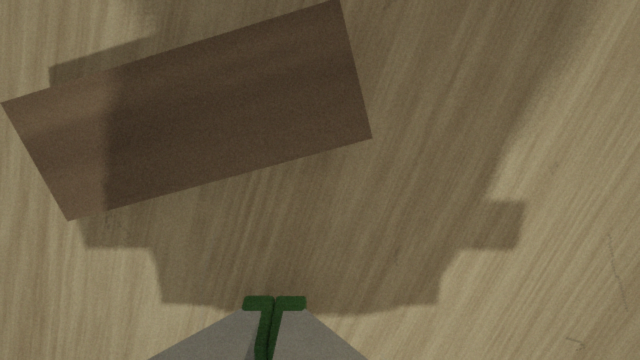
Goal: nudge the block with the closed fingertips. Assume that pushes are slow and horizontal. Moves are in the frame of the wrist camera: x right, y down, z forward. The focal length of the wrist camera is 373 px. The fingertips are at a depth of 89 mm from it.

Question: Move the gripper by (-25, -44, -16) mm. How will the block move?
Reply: It slides, and turns clockwise by about 20° (seen from above).
